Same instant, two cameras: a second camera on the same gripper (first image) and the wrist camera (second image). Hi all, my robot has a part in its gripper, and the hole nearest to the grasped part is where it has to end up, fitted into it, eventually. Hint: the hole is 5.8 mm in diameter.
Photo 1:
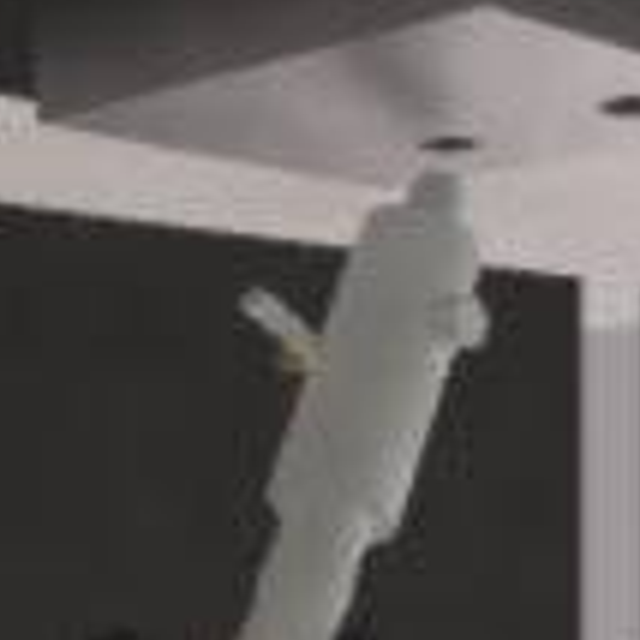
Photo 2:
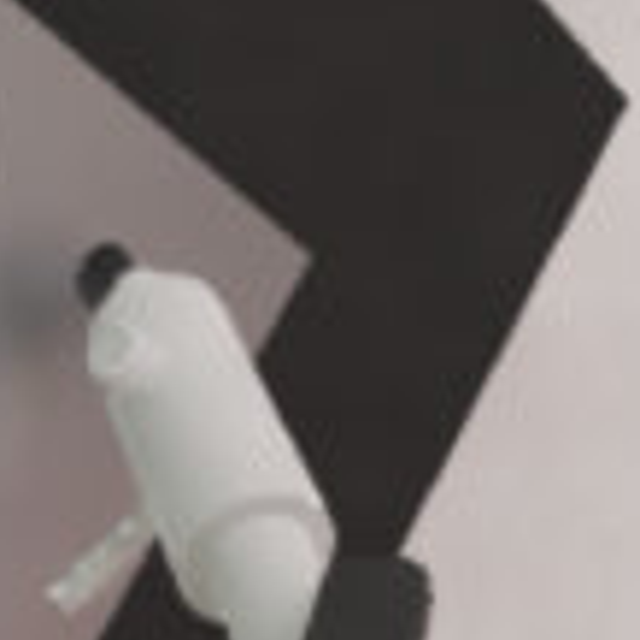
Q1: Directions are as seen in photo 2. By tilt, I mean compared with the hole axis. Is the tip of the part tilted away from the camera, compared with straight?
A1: Yes

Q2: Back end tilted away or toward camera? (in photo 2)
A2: toward

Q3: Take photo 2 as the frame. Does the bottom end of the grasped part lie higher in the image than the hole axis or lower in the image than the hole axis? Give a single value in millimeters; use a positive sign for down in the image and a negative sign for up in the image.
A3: 0.3

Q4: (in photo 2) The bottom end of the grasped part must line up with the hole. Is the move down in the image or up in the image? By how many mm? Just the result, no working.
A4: Up, 0.3 mm

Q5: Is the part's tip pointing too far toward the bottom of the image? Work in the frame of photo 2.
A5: No

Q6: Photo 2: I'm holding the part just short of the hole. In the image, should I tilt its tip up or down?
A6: Down
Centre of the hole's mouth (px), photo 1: (449, 144)
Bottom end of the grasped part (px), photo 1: (441, 183)
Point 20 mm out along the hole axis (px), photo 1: (450, 368)
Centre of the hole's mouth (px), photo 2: (105, 277)
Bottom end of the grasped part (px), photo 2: (136, 290)
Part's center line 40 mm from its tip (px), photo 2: (284, 619)
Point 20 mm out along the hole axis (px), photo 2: (259, 322)
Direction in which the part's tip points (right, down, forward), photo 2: [-0.41, -0.47, 0.78]
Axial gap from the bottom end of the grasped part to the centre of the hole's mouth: 3.4 mm
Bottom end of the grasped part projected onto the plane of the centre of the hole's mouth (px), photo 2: (112, 283)
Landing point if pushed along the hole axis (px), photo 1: (441, 146)
